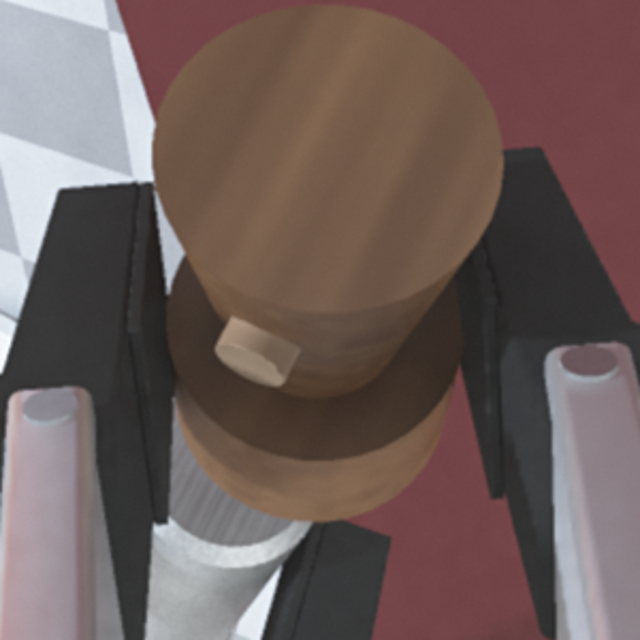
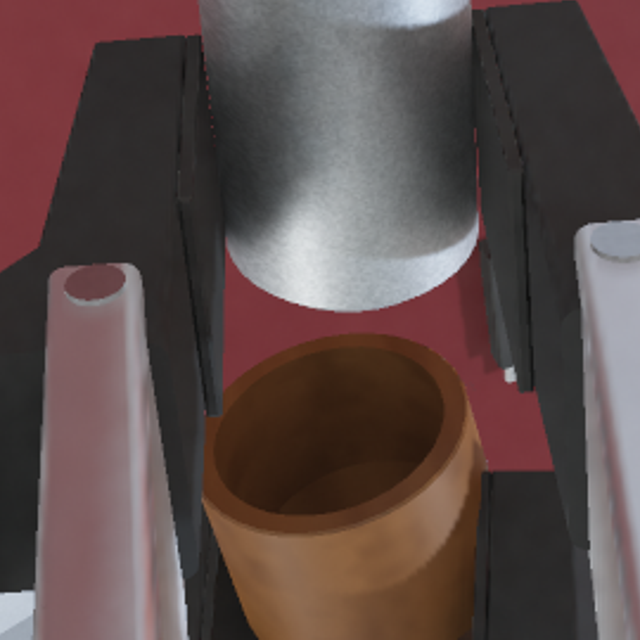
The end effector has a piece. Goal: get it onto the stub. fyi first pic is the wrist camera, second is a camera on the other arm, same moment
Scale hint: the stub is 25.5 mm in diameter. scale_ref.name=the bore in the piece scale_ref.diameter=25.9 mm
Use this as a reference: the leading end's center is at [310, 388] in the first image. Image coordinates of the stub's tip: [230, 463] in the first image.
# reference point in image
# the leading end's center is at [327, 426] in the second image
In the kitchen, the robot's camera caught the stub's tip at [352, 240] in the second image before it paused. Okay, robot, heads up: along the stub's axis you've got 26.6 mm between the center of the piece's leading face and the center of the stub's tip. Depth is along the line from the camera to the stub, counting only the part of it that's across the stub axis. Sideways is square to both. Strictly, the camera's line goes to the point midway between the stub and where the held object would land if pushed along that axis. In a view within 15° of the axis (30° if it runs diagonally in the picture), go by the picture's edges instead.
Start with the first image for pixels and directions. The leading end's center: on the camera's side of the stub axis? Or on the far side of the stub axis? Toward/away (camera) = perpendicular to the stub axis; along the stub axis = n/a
Far side
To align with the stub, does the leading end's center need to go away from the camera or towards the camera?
Towards
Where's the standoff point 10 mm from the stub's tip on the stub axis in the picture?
[245, 437]
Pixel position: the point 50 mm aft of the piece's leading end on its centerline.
[324, 184]
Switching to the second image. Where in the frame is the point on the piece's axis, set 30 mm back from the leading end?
[392, 621]
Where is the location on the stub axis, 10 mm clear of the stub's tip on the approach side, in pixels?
[358, 316]
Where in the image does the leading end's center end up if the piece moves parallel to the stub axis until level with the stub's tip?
[310, 233]
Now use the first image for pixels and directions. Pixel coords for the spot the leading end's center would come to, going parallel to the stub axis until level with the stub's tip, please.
[265, 462]
